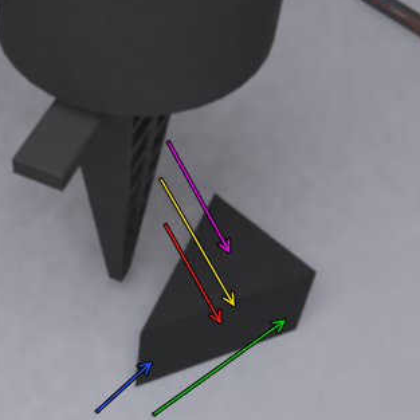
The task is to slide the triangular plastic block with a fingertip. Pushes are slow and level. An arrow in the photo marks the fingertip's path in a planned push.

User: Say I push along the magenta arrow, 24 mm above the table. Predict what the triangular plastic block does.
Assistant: It slides, and turns clockwise by about 25° (seen from above).
